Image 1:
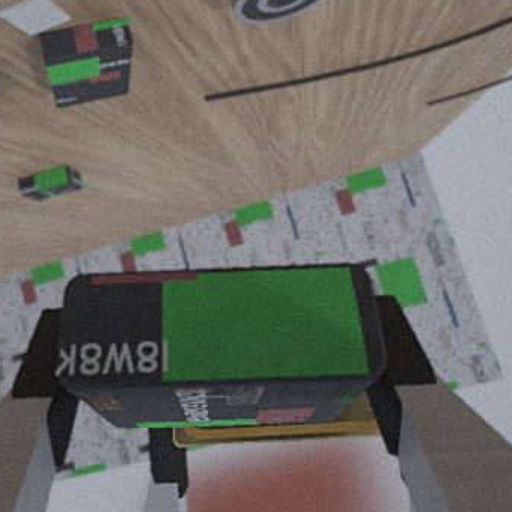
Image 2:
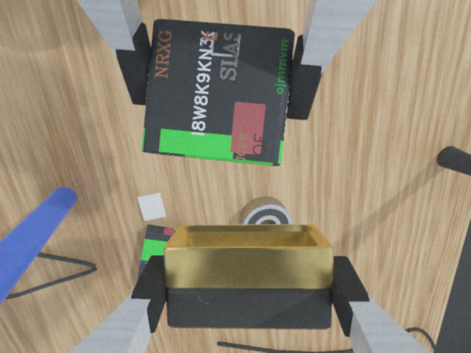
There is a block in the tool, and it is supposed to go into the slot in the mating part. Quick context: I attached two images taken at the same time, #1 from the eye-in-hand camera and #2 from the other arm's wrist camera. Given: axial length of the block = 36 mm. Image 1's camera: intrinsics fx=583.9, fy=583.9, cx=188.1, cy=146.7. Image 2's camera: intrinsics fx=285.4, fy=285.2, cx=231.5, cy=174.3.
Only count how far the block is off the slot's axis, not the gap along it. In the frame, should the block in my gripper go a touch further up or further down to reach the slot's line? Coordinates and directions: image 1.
up

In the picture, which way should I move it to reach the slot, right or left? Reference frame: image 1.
right

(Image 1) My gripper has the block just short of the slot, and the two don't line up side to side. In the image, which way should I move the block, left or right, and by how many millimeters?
Right, 10 mm

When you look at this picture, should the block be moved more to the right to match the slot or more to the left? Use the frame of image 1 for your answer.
right

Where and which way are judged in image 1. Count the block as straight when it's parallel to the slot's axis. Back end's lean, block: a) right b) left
a

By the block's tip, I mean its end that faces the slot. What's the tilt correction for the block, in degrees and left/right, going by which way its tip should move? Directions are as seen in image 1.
6.2° right

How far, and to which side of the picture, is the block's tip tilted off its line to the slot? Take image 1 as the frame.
6.2° to the left

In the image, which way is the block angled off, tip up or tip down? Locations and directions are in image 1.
Tip down

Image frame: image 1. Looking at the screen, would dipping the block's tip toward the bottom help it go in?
No
